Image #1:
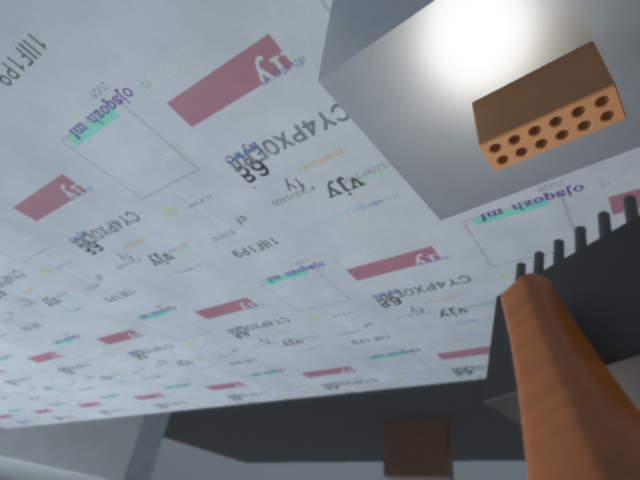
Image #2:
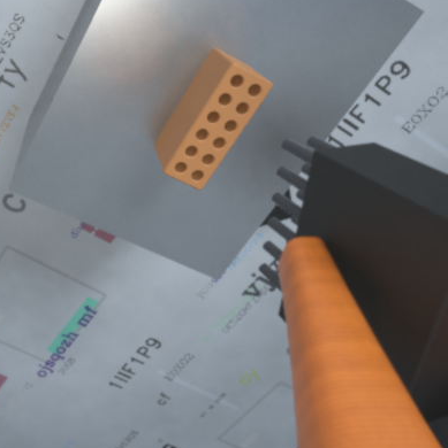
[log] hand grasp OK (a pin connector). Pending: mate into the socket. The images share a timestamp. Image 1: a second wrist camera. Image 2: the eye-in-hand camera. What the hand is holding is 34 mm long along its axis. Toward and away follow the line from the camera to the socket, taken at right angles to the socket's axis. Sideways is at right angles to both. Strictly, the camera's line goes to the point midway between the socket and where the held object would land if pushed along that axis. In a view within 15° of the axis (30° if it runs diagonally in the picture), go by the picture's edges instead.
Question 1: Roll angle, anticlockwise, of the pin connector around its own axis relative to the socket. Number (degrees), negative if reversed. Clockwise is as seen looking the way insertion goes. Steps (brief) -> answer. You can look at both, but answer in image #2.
Across its leading end, its midline runs from (274, 265) to (299, 142)
Matched to the socket, that would run from (249, 264) to (325, 146)
So it's rolled about 27° anticlockwise
Final answer: 27
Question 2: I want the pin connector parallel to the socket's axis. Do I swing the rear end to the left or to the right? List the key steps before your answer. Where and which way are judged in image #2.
Leading end at (286, 207)
30 mm back along its center line: (434, 314)
If it were straight, that would be at (374, 321)
The difference has a component of 65.8 px to the right
At about 7.76 px/mm, that's 65.8 / 7.76 = 8.5 mm
Its rear end leans asin(8.5 / 30) = 16° that way, so its leading end points to the left
Final answer: left
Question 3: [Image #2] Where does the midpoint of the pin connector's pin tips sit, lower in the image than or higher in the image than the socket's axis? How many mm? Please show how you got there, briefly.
Leading end at (286, 207), socket at (216, 130)
Gap along the axis ≈ 37.1 mm
Pushed straight in, it lands at (230, 135)
Its miss has a component of 4.9 px toward the bottom of the picture
Scale that way ≈ 3.8 px/mm
Offset = 4.9 / 3.8 = 1.3 mm
Final answer: lower, 1.3 mm
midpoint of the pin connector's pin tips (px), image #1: (579, 242)
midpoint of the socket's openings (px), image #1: (549, 133)
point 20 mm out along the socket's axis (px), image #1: (567, 190)
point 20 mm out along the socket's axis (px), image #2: (239, 163)
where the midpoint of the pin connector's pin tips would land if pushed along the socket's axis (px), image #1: (542, 124)
